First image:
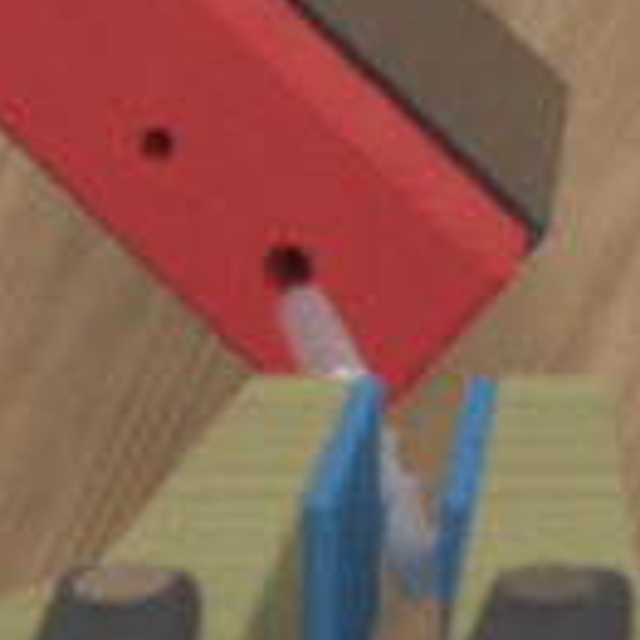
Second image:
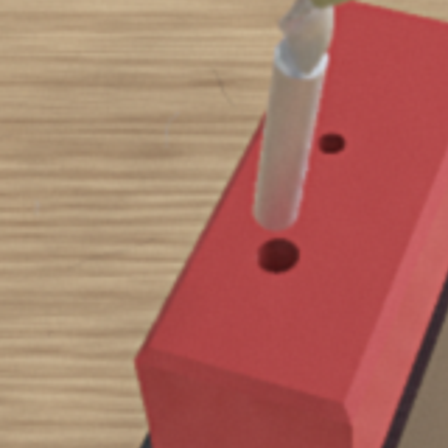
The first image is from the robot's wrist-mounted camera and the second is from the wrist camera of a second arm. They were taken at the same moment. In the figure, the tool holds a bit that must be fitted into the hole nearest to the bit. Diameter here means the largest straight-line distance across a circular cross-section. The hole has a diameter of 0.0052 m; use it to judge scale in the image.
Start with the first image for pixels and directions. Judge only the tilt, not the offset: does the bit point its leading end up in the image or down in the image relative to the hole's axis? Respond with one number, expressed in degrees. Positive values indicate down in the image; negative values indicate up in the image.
2
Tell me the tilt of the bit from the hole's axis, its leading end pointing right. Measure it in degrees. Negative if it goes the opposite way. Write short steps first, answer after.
Leading end at (303,311)
50 mm back along its center line: (379,463)
If it were straight, that would be at (195,492)
The difference has a component of 179.6 px right
At about 13.98 px/mm, that's 179.6 / 13.98 = 12.8 mm
Its back end leans asin(12.8 / 50) = 15° that way, so its leading end points left
Answer: -15
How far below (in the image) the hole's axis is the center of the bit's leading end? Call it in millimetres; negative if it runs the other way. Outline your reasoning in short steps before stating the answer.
Leading end at (303,311), hole at (287,269)
Gap along the axis ≈ 12.4 mm
Pushed straight in, it lands at (321,279)
Its miss has a component of 9.7 px down in the image
Scale that way ≈ 9.91 px/mm
Offset = 9.7 / 9.91 = 1.0 mm
Answer: 1.0
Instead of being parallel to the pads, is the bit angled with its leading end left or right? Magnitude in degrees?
Left, 15°
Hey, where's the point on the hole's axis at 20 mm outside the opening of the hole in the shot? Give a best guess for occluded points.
(252,321)
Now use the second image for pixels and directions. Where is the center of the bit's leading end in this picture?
(275,212)
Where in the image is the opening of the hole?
(277,255)
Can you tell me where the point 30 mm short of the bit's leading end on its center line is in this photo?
(298,68)
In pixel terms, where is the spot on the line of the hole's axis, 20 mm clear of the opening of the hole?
(267,141)
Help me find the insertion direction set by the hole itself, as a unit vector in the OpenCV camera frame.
[0.01, 0.68, 0.73]
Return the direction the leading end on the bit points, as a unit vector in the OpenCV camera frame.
[-0.13, 0.49, 0.86]
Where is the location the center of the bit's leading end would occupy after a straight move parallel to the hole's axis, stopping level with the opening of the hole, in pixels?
(281,281)
